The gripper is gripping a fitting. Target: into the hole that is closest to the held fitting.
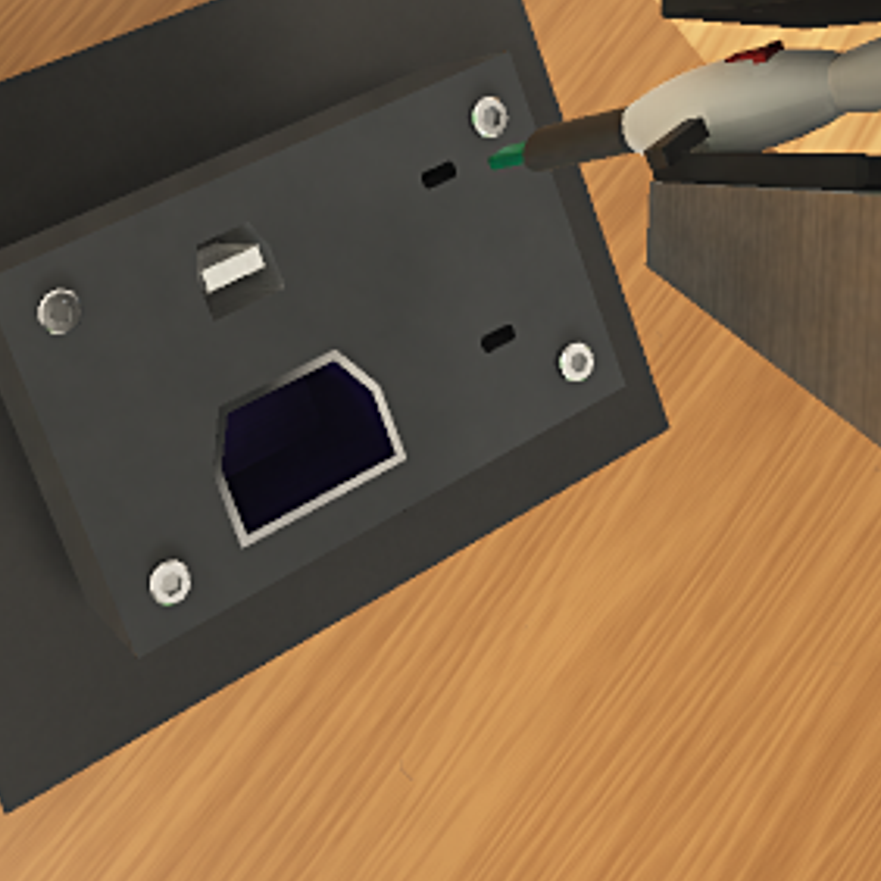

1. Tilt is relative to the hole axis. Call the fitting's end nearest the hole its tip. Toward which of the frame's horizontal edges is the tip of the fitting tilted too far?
Toward the bottom edge
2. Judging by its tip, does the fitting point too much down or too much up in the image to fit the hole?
down
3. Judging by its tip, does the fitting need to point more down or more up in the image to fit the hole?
up
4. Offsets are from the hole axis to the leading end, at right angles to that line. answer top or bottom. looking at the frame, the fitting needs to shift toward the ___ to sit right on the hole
bottom
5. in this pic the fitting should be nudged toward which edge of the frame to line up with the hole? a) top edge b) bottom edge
b
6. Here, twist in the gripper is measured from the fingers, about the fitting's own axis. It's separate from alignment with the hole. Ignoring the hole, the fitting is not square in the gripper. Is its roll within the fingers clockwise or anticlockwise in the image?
Anticlockwise
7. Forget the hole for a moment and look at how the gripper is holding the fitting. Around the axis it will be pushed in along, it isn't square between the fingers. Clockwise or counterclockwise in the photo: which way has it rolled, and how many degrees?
counterclockwise, 22.2 degrees
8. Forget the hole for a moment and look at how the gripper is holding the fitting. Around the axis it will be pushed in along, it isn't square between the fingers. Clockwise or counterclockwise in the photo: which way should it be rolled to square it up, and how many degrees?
clockwise, 22.2 degrees
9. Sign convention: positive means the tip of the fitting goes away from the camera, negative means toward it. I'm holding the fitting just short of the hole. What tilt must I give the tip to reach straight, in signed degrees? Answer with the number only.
18.9
